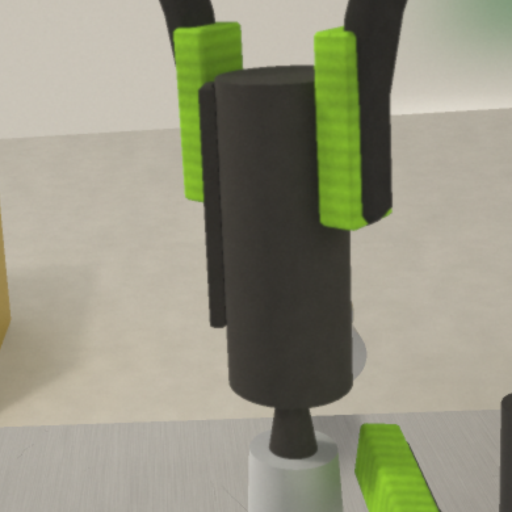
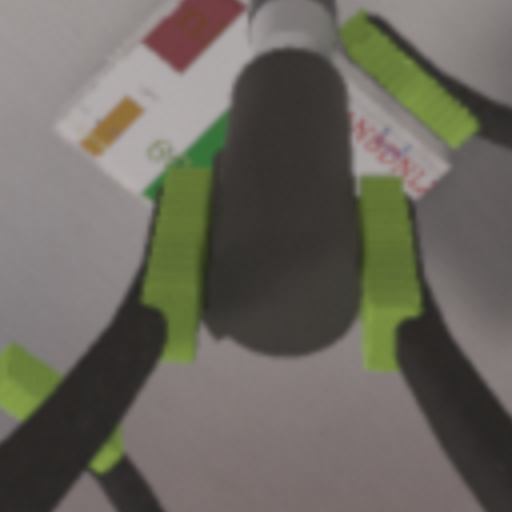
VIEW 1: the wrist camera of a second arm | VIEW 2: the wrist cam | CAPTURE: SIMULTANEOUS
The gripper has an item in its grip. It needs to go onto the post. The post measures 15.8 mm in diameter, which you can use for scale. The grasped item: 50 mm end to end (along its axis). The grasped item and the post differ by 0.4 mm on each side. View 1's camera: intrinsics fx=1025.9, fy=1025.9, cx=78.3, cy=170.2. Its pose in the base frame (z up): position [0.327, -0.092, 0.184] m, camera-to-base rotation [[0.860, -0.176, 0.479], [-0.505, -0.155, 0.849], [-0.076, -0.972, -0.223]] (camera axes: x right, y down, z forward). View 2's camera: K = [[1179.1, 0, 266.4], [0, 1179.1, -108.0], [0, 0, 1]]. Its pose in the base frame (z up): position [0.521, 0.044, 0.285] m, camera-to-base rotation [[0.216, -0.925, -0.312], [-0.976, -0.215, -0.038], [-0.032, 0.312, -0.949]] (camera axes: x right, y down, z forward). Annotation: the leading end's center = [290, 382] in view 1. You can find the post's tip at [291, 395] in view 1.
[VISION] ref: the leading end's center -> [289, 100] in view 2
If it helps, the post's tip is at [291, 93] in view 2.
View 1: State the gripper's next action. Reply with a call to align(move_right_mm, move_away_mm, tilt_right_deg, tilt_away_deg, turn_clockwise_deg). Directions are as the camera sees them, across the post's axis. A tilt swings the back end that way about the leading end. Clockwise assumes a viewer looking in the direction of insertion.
align(0.2, -0.1, 0, 0, 0)
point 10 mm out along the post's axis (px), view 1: [289, 337]
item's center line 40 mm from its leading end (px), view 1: [282, 139]
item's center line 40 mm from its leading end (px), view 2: [285, 245]
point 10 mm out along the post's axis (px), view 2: [290, 123]
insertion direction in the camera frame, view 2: [0.03, -0.31, 0.95]
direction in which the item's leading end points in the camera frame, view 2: [0.03, -0.31, 0.95]
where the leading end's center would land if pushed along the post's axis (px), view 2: [290, 93]
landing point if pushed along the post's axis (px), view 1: [290, 395]
